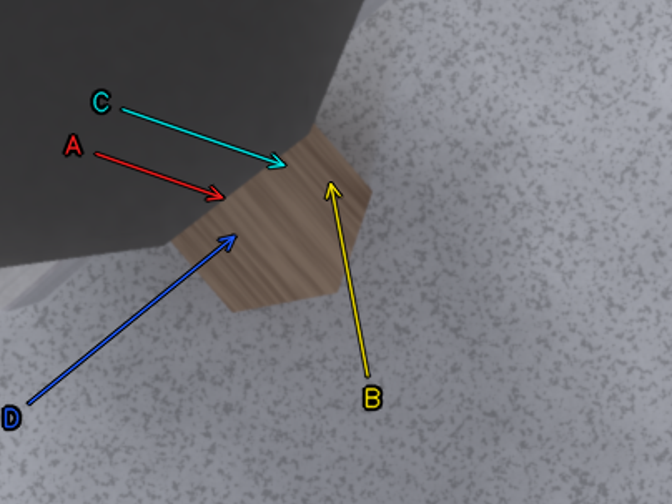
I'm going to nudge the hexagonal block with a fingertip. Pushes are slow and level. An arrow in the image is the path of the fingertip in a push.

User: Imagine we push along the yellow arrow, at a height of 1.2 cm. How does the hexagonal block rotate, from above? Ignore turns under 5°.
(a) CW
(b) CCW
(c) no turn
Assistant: b
